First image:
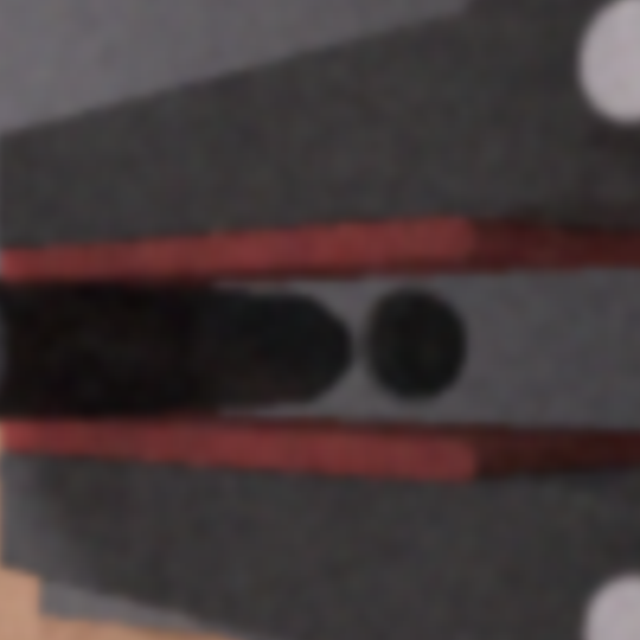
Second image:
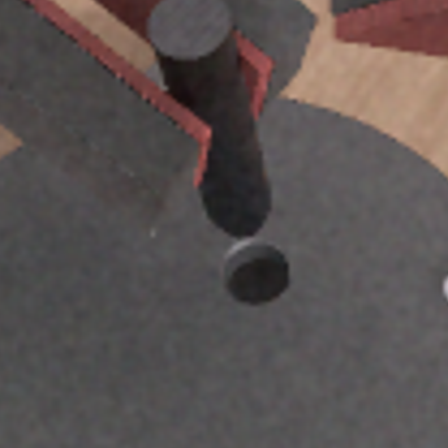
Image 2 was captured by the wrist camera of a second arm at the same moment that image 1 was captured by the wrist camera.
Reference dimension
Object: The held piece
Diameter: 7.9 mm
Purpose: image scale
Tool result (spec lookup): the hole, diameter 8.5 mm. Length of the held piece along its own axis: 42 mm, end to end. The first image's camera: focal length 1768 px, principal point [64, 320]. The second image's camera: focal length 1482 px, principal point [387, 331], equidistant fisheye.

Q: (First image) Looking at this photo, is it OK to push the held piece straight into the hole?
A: Yes. It's lined up and straight, so push it straight in.
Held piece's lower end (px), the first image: [324, 349]
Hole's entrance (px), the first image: [414, 346]
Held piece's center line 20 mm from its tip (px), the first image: [173, 349]
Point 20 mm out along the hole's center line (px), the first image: [288, 355]
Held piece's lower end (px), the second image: [243, 219]
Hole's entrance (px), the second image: [256, 271]
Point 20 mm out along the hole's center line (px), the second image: [239, 196]
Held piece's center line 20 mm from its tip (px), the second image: [220, 137]
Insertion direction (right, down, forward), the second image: [0.01, 0.39, 0.92]
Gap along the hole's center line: 15 mm
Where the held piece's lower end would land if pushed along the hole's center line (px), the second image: [255, 272]
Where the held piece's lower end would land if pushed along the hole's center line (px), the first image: [413, 343]

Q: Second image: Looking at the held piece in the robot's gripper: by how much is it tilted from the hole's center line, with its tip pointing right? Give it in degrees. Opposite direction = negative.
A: 1
